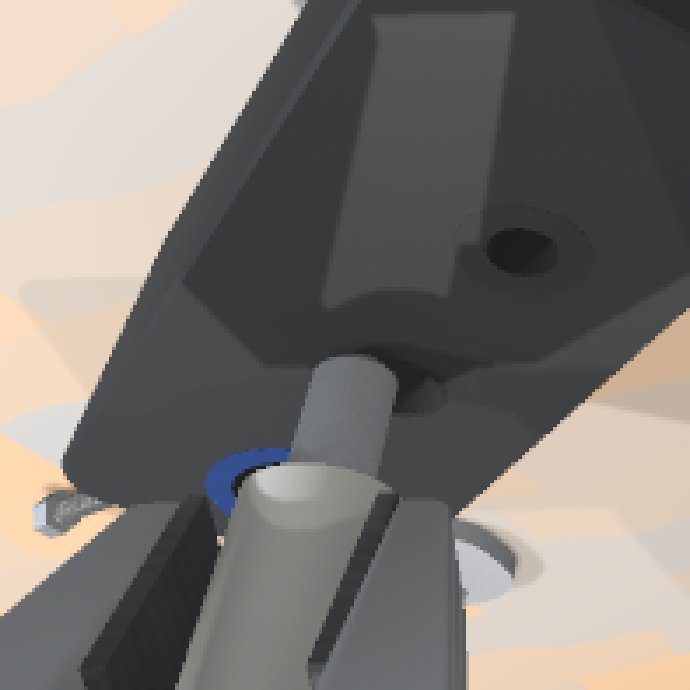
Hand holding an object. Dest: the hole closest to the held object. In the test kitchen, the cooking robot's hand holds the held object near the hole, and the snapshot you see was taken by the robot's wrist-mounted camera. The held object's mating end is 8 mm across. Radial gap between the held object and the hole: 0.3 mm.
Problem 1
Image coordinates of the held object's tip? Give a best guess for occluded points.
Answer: (358, 369)

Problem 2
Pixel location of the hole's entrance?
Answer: (397, 389)

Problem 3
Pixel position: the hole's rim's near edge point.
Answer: (404, 365)

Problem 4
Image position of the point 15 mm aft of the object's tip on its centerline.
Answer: (320, 513)

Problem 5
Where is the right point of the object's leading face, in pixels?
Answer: (387, 374)

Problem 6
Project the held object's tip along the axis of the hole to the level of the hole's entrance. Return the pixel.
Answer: (361, 359)

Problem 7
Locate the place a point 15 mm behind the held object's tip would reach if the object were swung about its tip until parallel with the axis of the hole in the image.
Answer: (318, 510)

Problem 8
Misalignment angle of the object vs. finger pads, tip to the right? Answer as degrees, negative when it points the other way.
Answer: 0

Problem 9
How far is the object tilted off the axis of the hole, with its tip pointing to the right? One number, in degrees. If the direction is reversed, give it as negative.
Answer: -1

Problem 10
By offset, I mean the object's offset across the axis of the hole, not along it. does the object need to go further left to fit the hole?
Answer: no

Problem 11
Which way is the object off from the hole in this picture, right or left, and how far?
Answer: Left, 4.1 mm

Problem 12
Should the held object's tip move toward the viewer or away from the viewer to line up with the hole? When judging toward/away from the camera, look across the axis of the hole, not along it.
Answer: Away
